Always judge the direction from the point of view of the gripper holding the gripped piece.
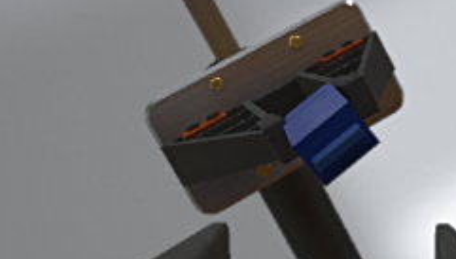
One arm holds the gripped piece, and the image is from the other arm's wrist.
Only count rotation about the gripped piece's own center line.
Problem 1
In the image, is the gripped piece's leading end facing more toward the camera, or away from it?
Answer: toward
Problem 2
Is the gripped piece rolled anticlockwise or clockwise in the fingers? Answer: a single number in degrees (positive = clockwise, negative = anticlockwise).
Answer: 11
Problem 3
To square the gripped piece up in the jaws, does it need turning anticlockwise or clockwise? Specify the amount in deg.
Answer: anticlockwise, 11°
